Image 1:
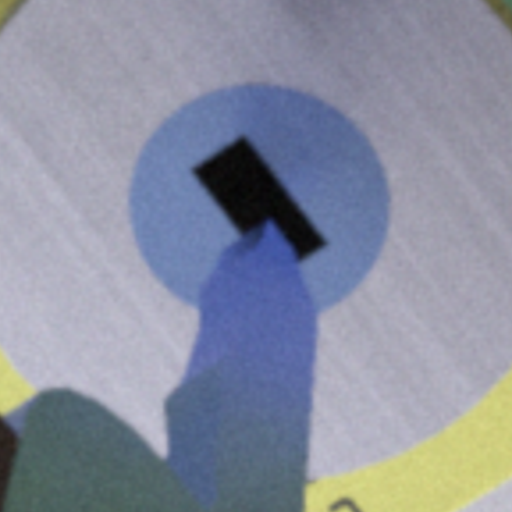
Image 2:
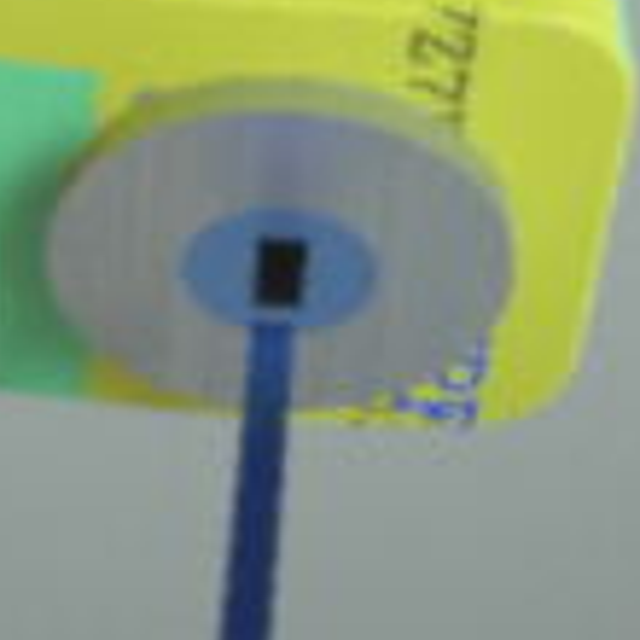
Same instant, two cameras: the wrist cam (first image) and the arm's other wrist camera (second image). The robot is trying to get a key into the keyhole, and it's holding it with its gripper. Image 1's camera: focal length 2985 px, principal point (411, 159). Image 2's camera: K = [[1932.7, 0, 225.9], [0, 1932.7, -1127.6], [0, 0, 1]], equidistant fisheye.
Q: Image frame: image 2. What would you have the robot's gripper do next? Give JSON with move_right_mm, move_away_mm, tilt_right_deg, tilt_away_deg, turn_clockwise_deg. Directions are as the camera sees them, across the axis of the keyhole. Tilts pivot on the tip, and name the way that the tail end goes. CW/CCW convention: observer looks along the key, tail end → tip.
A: {"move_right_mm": 0.2, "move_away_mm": 0.0, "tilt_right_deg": 0, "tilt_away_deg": 0, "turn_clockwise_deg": 0}
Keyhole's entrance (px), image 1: (259, 206)
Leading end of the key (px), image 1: (257, 250)
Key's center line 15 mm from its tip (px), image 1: (239, 397)
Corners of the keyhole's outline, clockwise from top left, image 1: (188, 169), (244, 132), (329, 244), (274, 279)
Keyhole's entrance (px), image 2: (280, 273)
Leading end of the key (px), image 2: (272, 331)
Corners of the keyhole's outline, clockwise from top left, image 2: (257, 235), (310, 239), (301, 309), (250, 306)
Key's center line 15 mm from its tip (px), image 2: (255, 516)
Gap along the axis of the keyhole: 5.3 mm
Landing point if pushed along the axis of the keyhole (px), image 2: (277, 273)
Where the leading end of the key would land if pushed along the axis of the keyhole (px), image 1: (263, 204)

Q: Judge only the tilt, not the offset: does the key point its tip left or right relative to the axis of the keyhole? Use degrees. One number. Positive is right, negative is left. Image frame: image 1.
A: 0
